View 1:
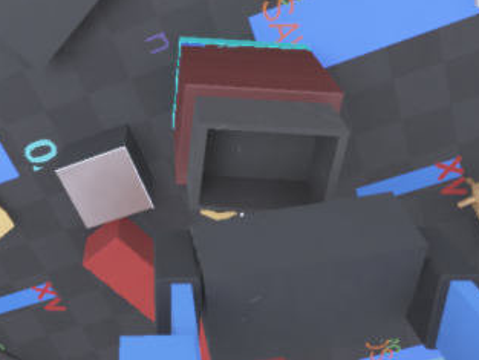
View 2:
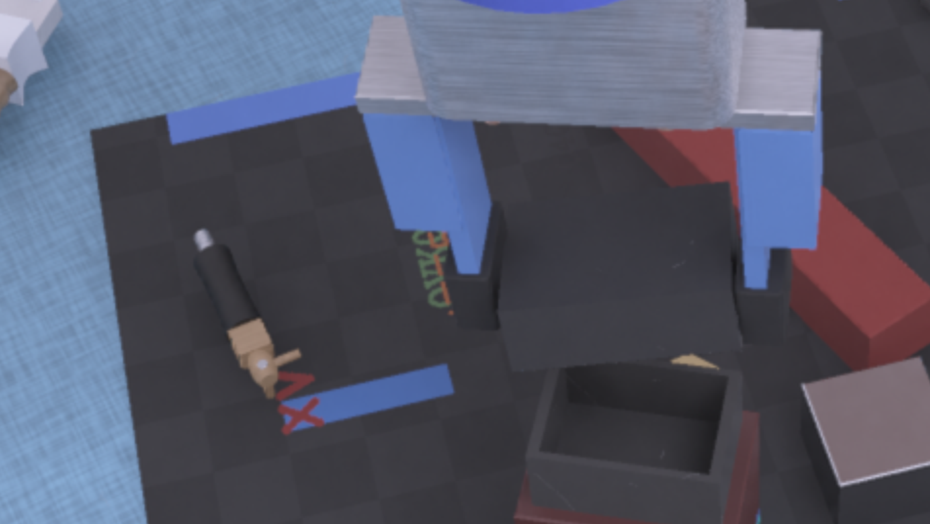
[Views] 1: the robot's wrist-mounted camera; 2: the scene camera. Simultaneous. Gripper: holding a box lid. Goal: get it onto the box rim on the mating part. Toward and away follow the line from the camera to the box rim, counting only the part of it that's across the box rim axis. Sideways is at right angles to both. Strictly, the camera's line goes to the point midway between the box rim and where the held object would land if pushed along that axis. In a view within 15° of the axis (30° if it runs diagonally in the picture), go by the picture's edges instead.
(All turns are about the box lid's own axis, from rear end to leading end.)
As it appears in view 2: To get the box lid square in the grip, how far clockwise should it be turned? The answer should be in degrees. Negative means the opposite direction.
6

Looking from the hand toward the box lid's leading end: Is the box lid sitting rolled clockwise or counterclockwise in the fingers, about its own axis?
counterclockwise

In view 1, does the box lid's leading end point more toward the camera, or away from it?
away
